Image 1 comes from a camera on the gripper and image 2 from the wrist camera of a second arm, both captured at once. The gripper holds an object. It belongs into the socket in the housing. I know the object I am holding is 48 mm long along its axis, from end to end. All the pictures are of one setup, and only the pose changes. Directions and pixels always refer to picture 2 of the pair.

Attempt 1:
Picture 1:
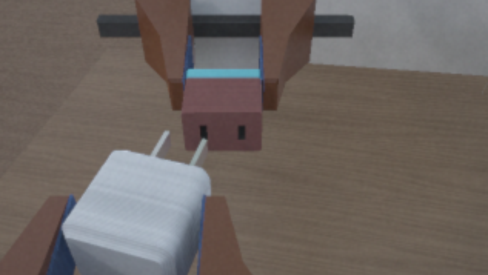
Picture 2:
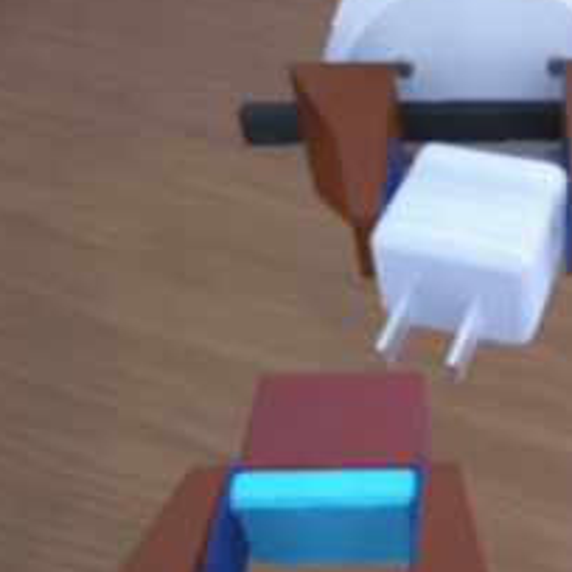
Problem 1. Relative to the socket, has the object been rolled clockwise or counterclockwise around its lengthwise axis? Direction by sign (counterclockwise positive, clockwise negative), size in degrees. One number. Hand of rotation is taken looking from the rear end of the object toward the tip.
-1
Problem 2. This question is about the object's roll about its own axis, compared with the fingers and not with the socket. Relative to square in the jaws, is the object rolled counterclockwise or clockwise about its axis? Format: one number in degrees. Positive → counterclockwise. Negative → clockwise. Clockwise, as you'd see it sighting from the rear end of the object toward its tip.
0
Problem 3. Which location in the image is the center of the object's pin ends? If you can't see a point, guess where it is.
[417, 367]

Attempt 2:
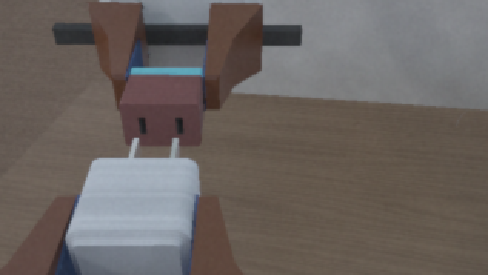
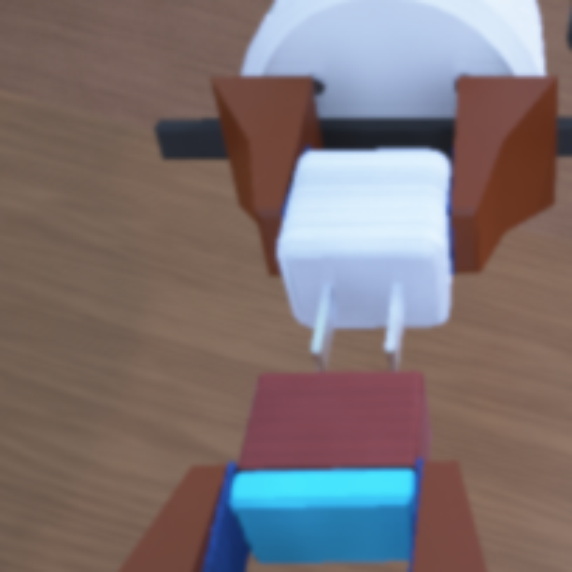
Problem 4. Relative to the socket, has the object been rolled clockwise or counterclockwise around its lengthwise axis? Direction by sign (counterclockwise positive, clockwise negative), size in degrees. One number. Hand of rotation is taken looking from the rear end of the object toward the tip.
0
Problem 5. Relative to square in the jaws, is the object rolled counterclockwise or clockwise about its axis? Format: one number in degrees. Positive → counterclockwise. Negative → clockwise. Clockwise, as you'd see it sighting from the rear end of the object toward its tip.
0
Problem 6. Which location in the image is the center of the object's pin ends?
[355, 362]
